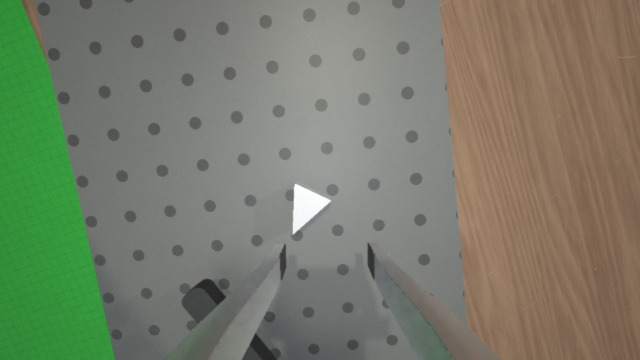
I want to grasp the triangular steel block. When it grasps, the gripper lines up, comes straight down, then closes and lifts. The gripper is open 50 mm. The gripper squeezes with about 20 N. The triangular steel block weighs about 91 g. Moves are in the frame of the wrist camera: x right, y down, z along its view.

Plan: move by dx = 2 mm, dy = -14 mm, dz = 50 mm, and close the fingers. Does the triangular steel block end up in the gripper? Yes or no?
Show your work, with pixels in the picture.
Open fingertips: (297, 219) and (358, 218)
Their height above the table: 14 mm
Way in: a finger hits the triangular steel block at (296, 230).
Answer: No

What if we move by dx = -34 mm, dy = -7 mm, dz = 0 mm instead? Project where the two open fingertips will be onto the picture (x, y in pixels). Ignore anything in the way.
(230, 243) and (311, 241)

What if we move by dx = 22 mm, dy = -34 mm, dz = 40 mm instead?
(321, 196) and (385, 194)

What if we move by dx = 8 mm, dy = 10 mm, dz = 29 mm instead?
(303, 257) and (371, 255)

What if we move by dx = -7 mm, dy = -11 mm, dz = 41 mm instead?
(283, 225) and (347, 223)

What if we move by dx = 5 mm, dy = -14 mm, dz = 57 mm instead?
(301, 217) and (360, 216)

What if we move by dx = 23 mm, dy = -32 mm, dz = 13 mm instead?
(323, 202) and (398, 200)
